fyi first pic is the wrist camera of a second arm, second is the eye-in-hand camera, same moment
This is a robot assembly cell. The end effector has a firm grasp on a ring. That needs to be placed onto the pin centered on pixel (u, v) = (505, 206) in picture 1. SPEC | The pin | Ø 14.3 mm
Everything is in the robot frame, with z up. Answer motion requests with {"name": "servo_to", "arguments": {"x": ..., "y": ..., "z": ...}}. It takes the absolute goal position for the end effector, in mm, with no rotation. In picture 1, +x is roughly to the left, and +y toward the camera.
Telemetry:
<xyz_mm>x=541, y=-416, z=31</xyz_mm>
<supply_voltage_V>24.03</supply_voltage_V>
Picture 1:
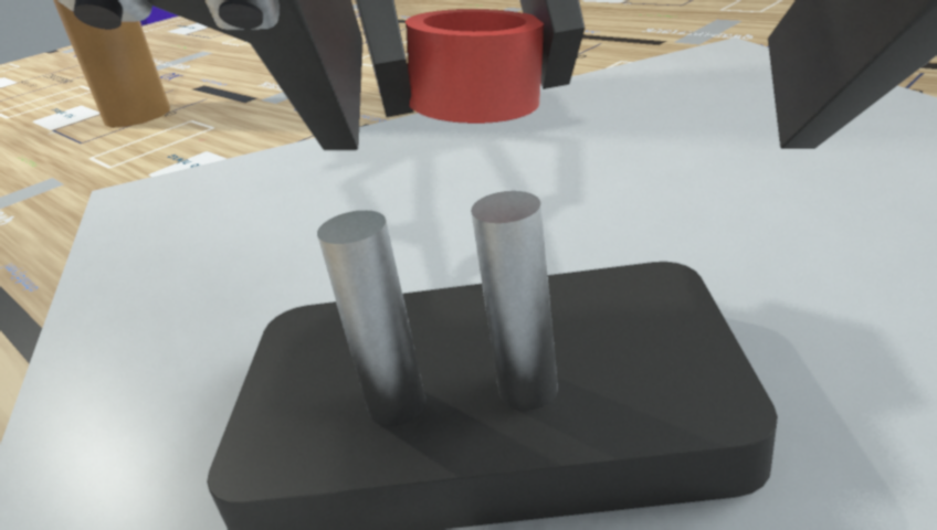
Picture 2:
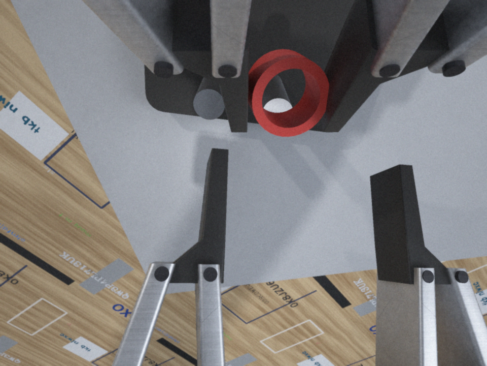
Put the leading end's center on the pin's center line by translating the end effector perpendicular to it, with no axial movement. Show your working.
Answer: Now at x=541, y=-416, z=31
Move by x=-4, y=16, z=0
x: 541 - 4 = 537
y: -416 + 16 = -400
z: 31 + 0 = 31
=> {"name": "servo_to", "arguments": {"x": 537, "y": -400, "z": 31}}
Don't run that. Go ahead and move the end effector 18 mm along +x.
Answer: {"name": "servo_to", "arguments": {"x": 559, "y": -416, "z": 31}}
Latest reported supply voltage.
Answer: 24.03 V
